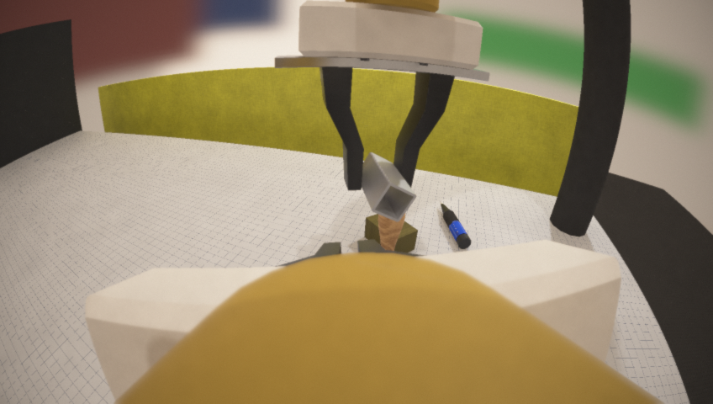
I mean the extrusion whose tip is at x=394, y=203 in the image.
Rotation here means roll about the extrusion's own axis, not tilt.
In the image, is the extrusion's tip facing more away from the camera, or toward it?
toward
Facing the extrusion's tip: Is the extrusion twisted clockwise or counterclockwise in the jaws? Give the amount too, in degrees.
clockwise, 28°
